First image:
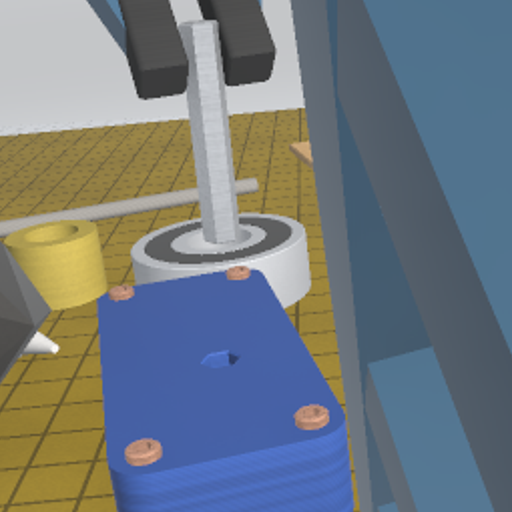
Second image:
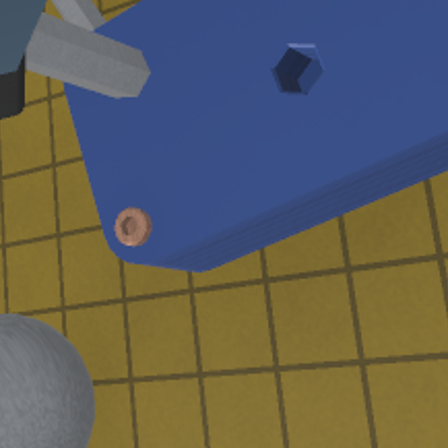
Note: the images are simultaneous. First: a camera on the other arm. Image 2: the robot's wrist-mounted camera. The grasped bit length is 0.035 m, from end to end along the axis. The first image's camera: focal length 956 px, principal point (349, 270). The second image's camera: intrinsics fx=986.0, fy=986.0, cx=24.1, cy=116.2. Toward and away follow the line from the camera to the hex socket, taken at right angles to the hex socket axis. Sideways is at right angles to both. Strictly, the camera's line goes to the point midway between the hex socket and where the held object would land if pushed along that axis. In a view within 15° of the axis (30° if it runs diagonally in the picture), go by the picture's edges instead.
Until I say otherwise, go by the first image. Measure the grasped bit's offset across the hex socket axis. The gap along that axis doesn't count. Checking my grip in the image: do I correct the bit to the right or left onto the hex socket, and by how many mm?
Left, 3 mm

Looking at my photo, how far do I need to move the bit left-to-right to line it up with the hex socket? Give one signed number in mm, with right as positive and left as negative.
-3 mm

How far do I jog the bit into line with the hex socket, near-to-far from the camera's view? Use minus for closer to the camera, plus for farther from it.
+10 mm

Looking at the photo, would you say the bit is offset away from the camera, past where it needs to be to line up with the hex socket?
No

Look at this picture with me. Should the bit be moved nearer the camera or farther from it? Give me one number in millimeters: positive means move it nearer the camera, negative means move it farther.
-10 mm
